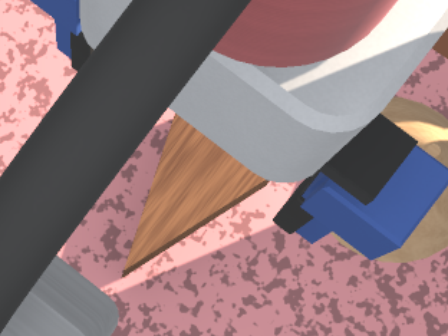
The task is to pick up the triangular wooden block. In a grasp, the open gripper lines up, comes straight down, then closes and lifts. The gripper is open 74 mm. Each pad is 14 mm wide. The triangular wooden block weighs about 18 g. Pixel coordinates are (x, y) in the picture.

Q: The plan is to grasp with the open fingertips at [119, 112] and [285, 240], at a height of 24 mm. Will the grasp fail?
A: Yes
